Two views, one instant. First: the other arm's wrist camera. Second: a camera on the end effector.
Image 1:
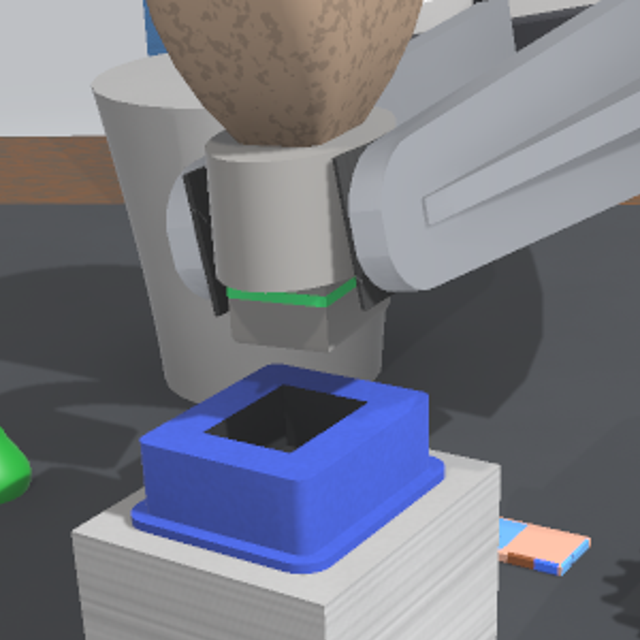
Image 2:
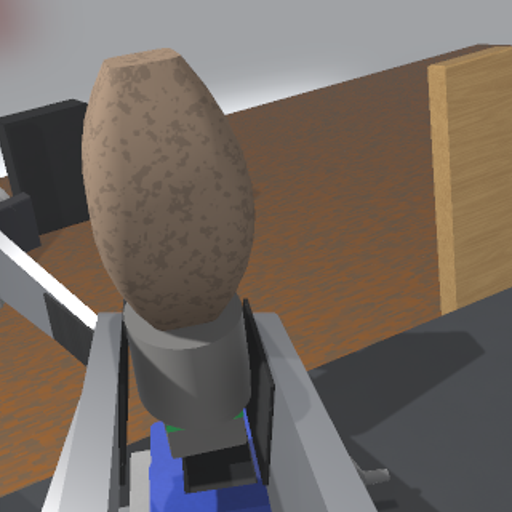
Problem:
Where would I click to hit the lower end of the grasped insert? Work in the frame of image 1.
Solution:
(313, 325)

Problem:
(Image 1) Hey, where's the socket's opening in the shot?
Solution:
(286, 417)

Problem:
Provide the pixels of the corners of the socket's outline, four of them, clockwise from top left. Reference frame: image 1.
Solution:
(202, 432), (283, 384), (369, 402), (290, 453)

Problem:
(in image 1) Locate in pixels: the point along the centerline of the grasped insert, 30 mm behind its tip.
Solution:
(297, 59)

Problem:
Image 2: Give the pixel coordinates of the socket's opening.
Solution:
(216, 457)

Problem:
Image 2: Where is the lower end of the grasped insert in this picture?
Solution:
(200, 423)

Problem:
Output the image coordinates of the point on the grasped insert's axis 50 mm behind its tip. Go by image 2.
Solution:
(154, 142)

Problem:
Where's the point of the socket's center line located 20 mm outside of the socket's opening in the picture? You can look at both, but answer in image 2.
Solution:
(199, 362)

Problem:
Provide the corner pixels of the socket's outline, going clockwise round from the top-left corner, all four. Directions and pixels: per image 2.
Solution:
(180, 435), (245, 425), (257, 482), (184, 494)

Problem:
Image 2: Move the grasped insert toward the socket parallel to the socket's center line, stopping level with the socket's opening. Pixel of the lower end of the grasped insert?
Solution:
(210, 473)

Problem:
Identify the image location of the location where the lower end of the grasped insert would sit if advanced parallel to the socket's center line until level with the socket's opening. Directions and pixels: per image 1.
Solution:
(316, 407)

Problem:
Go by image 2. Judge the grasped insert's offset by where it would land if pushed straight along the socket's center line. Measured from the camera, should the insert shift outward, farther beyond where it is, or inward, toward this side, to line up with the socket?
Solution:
Outward

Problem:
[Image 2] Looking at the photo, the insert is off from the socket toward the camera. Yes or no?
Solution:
Yes

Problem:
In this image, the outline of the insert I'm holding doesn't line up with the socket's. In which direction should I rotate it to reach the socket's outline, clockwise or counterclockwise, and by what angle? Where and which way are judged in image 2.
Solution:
Clockwise, 6.7°.

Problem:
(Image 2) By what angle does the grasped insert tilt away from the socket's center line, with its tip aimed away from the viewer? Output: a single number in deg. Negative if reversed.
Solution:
0.0

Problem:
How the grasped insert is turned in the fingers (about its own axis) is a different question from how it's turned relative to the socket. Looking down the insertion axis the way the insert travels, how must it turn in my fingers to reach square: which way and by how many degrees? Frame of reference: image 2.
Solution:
Clockwise, 6.7 degrees

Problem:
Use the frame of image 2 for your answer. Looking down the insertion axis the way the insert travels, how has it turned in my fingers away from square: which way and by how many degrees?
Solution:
Counterclockwise, 6.7 degrees

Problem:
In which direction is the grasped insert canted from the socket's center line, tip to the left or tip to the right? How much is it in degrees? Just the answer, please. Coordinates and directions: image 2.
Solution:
Left, 1.2°
